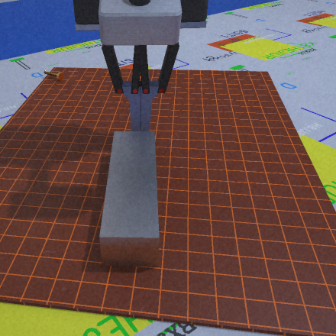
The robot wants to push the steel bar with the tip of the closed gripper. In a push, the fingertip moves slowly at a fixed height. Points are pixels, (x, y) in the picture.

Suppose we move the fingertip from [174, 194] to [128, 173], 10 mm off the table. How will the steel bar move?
It slides, and turns counterclockwise by about 15° (seen from above).

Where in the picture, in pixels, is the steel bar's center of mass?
[132, 187]

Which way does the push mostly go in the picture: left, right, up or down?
left
